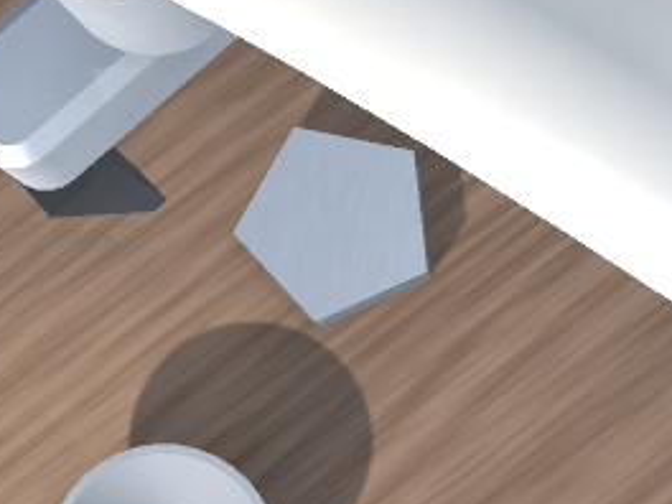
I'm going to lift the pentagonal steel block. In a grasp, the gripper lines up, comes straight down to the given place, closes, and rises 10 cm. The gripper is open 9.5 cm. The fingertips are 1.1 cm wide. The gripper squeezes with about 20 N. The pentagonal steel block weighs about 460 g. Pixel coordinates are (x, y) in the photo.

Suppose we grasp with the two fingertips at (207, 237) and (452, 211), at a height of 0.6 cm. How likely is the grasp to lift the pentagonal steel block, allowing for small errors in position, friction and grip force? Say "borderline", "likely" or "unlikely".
likely
